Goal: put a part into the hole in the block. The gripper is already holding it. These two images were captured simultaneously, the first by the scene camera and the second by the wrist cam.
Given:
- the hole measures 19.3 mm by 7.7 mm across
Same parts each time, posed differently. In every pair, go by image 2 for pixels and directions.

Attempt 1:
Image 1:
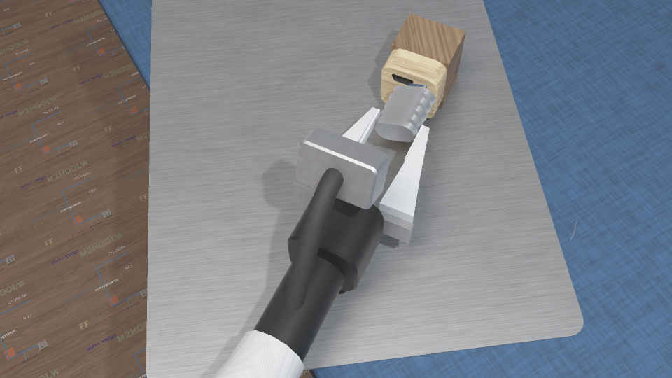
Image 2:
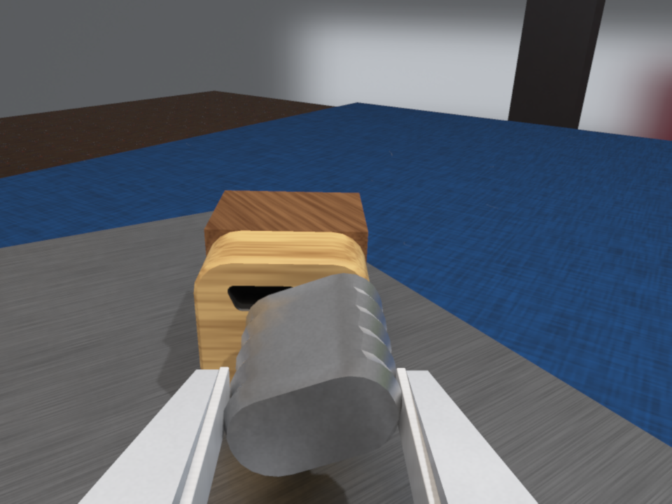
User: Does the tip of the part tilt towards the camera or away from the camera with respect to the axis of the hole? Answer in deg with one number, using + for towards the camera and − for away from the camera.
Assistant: 0
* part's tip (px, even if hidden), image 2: (314, 300)
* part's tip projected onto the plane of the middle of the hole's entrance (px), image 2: (314, 299)
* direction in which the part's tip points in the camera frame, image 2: [-0.03, -0.41, 0.91]

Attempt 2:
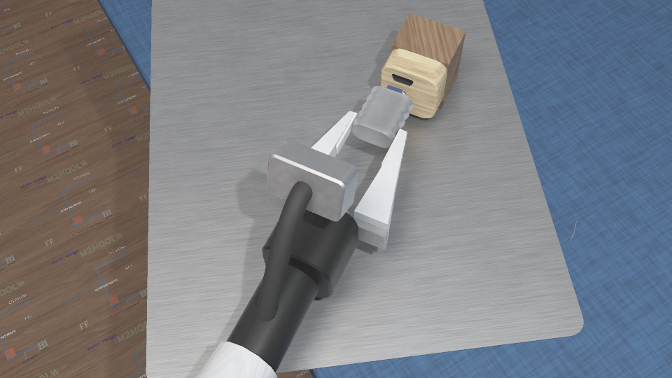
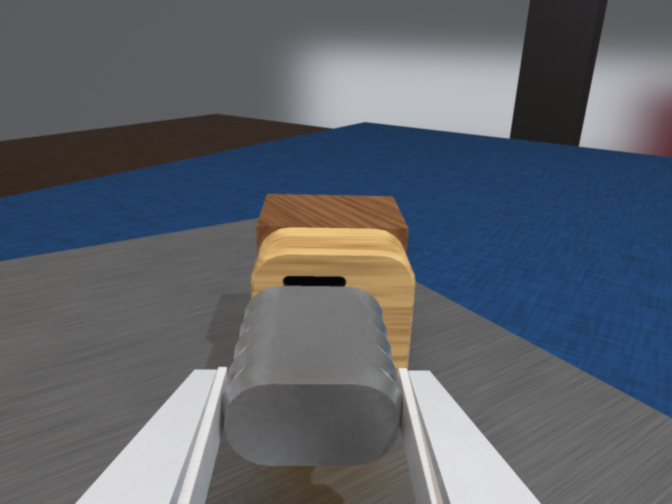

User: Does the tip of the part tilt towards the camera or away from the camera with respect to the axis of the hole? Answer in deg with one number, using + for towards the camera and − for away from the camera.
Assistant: 0
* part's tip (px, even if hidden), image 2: (314, 304)
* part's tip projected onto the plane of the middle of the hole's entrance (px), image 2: (314, 288)
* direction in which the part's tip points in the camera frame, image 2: [-0.03, -0.37, 0.93]
